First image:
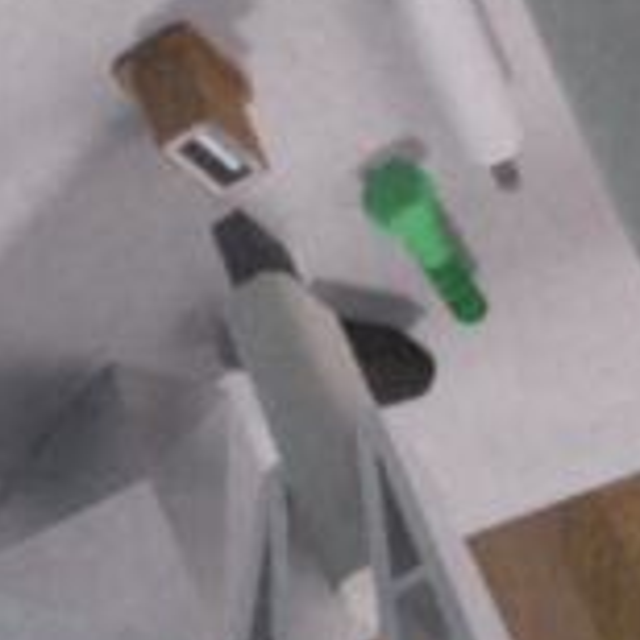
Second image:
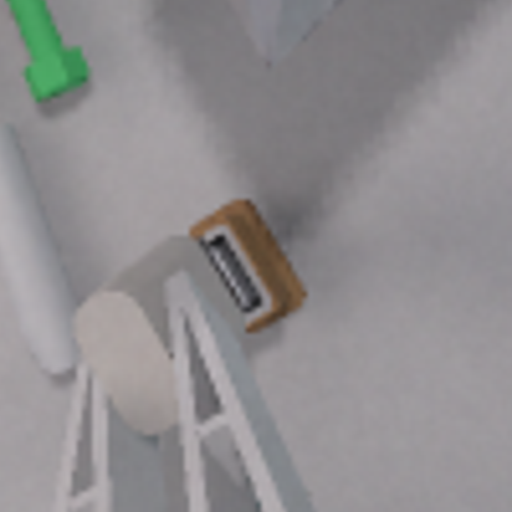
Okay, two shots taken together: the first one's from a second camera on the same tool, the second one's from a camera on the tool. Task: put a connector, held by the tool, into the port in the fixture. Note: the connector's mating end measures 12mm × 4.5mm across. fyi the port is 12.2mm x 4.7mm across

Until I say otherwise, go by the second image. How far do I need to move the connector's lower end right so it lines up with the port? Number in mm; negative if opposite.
+0.6
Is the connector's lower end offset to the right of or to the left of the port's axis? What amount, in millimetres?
left, 0.6 mm
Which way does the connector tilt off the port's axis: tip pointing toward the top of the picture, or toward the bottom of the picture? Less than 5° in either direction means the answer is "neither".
neither
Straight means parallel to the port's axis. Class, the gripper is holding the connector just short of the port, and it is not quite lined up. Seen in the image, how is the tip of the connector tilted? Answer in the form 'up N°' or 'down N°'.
up 4°
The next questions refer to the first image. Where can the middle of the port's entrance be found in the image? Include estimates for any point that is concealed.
x=215, y=159
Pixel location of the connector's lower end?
x=249, y=237
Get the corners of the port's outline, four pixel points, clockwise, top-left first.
x=174, y=148, x=206, y=128, x=254, y=170, x=224, y=190
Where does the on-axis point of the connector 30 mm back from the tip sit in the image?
x=330, y=436
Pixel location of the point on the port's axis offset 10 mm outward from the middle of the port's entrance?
x=239, y=219
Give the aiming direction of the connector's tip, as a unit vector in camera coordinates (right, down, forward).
[-0.28, -0.64, 0.72]
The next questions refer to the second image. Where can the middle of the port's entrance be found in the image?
x=230, y=275
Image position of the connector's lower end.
x=211, y=279
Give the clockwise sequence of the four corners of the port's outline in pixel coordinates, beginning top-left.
x=196, y=248, x=222, y=232, x=265, y=303, x=239, y=319
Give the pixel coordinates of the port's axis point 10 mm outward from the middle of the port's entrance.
x=218, y=283
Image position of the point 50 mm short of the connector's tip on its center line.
x=131, y=361
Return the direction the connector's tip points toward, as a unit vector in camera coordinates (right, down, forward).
[0.28, 0.02, 0.96]
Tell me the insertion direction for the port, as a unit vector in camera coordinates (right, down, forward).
[0.29, 0.09, 0.95]
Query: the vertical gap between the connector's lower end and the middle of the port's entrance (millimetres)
12.3 mm
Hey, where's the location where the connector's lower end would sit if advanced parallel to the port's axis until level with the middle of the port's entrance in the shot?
x=227, y=269
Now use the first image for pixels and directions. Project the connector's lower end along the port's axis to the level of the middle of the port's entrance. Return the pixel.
x=219, y=163
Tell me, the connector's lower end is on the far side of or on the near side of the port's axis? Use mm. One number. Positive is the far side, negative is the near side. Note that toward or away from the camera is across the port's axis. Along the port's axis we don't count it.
+1.0
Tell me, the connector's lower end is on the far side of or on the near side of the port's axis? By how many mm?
far side, 1.0 mm
